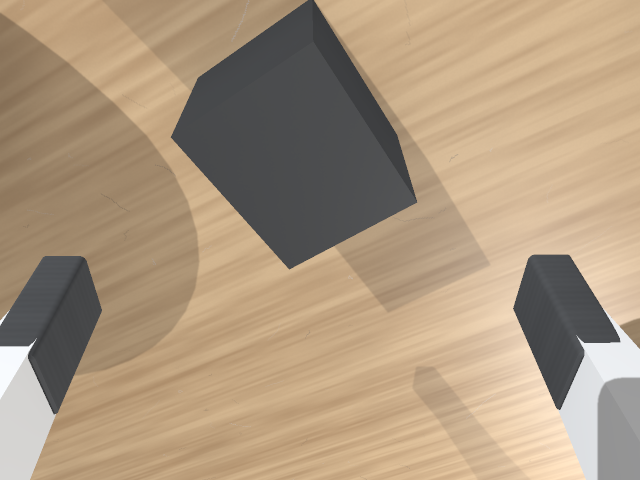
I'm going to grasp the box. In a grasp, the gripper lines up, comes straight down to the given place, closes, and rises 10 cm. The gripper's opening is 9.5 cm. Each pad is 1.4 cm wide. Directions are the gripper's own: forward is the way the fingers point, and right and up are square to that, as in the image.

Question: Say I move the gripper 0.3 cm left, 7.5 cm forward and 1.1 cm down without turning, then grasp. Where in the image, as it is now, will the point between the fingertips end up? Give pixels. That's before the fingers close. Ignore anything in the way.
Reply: (300, 165)

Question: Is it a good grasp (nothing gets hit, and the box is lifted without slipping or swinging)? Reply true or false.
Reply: true

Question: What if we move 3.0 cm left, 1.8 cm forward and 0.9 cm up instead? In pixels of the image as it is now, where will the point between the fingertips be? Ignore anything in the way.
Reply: (183, 207)

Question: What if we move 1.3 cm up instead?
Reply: (308, 236)
